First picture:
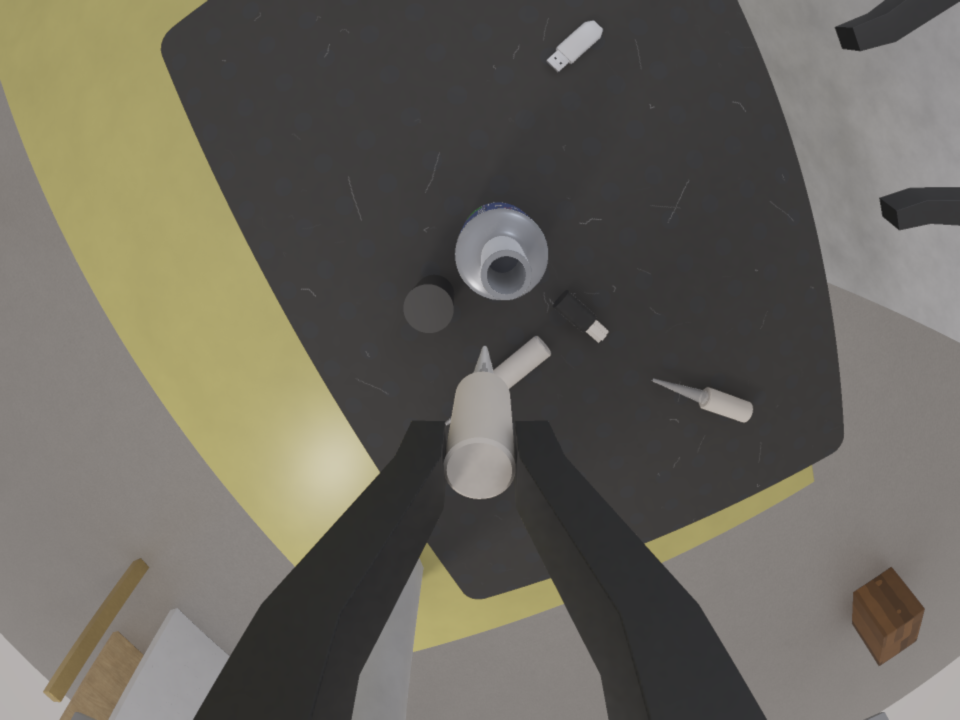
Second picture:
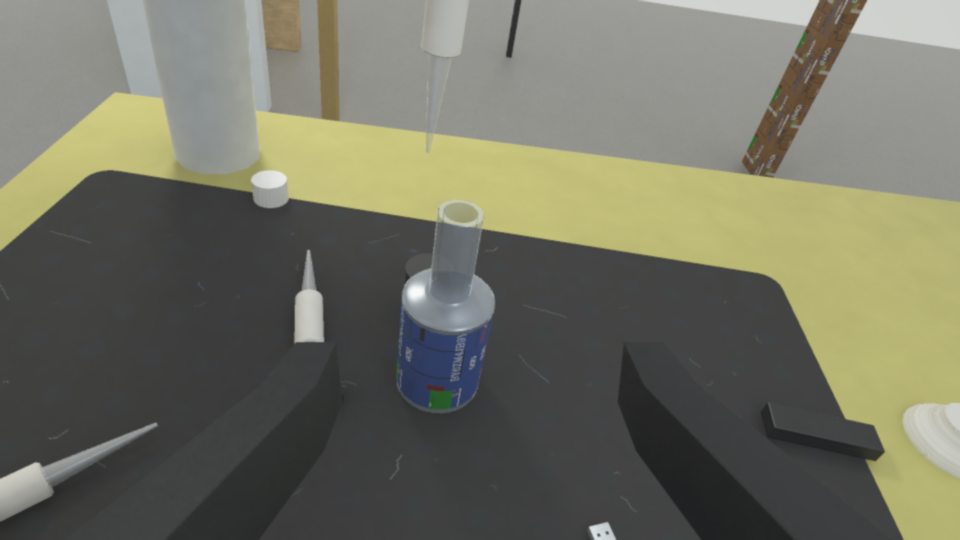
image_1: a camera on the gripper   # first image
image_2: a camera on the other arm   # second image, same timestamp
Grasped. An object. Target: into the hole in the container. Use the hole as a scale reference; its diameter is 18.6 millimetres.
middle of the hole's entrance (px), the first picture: (506, 275)
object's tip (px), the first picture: (484, 348)
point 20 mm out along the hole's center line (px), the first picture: (508, 284)
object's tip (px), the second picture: (427, 151)
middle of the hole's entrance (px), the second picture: (461, 212)
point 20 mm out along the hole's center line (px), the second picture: (465, 180)
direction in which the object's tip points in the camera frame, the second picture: [-0.17, 0.75, 0.64]
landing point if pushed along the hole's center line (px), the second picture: (424, 184)
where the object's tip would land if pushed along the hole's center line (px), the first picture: (484, 334)

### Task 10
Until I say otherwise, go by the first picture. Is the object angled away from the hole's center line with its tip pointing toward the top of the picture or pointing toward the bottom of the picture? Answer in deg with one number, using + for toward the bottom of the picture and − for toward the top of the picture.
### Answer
2

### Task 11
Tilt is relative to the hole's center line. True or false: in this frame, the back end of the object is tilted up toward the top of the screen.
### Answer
True

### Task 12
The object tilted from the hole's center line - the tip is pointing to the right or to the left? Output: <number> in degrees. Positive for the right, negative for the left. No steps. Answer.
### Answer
1

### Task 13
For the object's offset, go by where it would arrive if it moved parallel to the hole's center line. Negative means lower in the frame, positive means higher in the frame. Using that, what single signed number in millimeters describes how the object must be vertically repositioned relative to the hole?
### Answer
+29.6 mm

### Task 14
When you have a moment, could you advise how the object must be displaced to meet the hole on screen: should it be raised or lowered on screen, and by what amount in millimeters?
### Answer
Raised, 29.6 mm
